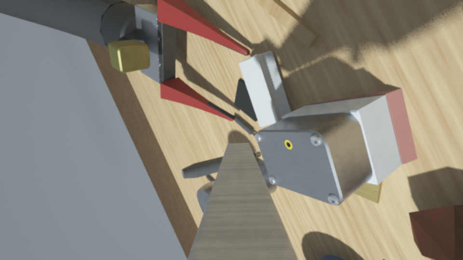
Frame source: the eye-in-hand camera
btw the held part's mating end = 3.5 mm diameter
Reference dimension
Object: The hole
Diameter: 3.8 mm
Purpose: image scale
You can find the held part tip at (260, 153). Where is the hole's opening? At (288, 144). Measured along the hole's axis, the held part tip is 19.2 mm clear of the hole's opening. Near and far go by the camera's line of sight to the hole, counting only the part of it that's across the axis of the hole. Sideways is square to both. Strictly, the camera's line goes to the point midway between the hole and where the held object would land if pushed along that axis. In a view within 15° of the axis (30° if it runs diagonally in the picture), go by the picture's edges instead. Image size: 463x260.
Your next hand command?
Swing the held part's tail end 11 degrees toward the bottom of the picture, pivoting on its leading end. Move the held part 3.4 mm toward the bottom of the picture and 4.4 mm to the near side. Then push it straight in.
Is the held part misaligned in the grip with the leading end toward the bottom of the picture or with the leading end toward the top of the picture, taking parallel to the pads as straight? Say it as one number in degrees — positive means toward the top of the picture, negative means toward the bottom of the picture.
0
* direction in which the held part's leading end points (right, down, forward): [0.90, -0.17, 0.41]
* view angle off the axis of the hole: 54 degrees
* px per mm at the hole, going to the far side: 0.9
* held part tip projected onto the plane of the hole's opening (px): (282, 141)
